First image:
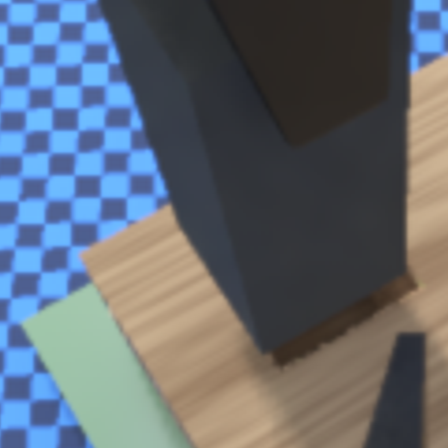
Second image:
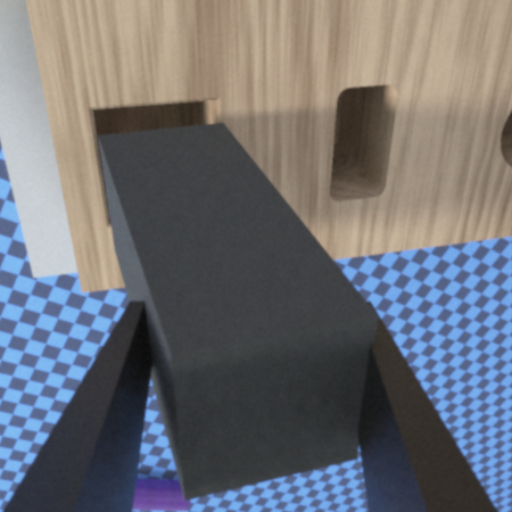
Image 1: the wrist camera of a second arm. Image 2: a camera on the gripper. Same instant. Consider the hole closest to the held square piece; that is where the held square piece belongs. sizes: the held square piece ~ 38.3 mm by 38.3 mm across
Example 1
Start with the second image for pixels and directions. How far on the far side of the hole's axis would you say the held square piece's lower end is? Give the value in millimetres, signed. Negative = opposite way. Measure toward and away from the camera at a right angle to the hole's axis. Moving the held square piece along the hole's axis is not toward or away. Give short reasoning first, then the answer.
The second image: tip at [167, 188], hole at [161, 165]
The first image: tip at [291, 249], hole at [308, 264]
Let g be the gap along the axis, d the offset away from the second image's camera, and s the offset to the right in the second image
s ≈ -0.7 mm
In the second image it looks 7.3 mm out along the axis: 0.39 g + 0.92 d = 7.3
In the first image it looks 4.1 mm out along the axis: 0.47 g - 0.51 d - 0.72 s = 4.1
Solving: g = 11.1 mm, d = 3.2 mm
Answer: 3.2
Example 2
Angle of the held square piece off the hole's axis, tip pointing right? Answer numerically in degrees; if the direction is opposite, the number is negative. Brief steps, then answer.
Tip at [167, 188]
50 mm back along its center line: [204, 265]
If it were straight, that would be at [194, 267]
The difference has a component of 9.5 px right
At about 3.84 px/mm, that's 9.5 / 3.84 = 2.5 mm
Its rear end leans asin(2.5 / 50) = 3° that way, so its tip points left
Answer: -3
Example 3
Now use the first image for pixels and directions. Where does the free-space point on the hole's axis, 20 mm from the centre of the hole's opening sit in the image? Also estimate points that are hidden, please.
[300, 223]
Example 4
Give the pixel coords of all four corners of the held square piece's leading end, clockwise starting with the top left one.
[177, 225], [319, 149], [406, 273], [262, 356]
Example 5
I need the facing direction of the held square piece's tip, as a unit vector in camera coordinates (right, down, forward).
[-0.04, 0.32, 0.95]
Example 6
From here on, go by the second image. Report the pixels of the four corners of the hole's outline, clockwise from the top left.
[92, 110], [216, 100], [220, 212], [109, 224]
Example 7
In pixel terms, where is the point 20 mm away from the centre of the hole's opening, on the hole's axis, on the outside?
[170, 190]
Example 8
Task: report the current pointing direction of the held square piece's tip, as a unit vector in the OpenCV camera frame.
[-0.29, -0.58, 0.76]
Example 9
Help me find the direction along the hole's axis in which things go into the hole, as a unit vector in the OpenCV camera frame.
[-0.24, -0.59, 0.77]
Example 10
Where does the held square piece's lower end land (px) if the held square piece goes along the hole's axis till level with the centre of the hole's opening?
[162, 174]
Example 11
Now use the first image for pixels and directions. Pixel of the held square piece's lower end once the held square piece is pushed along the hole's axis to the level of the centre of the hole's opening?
[296, 271]
